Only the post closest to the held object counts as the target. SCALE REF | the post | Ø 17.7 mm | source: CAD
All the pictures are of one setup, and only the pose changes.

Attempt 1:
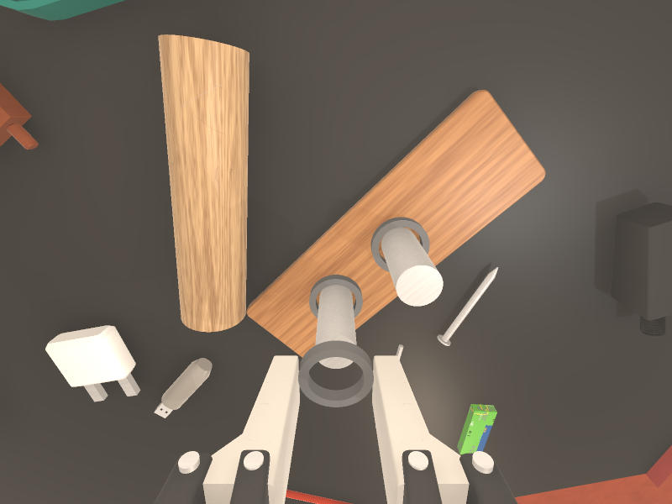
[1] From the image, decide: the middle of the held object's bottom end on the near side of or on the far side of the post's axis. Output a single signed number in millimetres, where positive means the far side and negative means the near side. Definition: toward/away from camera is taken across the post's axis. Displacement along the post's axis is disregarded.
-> 0
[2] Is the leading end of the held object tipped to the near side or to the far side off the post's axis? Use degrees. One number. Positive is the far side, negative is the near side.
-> 0.0
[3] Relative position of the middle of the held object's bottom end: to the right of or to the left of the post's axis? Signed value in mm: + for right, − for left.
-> 0
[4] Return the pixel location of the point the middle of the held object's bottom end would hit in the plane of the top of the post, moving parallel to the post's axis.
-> [335, 352]
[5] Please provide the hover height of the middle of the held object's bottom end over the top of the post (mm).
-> 10 mm

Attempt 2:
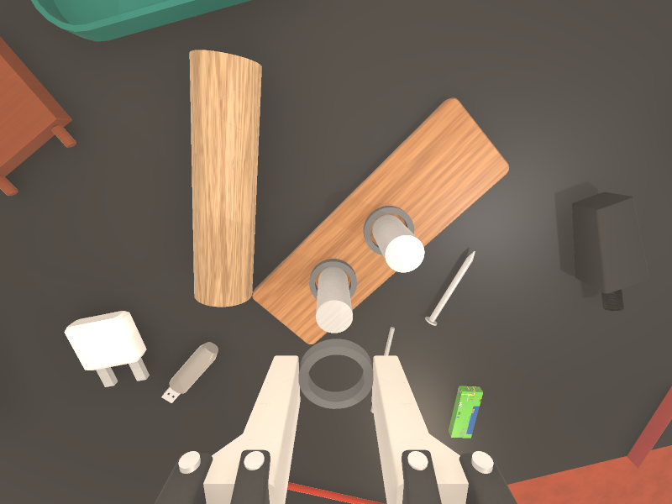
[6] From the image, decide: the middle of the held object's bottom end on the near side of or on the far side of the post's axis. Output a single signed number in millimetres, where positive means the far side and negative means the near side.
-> 5
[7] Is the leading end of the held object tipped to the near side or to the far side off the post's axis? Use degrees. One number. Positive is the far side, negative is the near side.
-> 0.0
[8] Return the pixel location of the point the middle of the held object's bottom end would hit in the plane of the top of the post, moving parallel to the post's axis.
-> [334, 326]
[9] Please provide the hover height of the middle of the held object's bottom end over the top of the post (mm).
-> 31 mm
